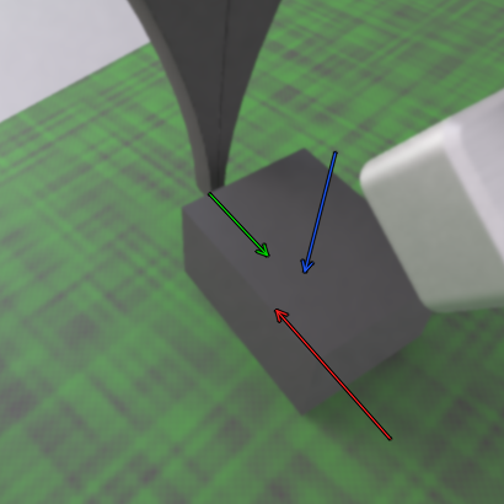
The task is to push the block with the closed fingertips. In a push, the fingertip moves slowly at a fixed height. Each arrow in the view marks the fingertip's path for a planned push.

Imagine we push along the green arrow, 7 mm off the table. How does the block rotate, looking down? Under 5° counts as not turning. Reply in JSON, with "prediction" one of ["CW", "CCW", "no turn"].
{"prediction": "no turn"}
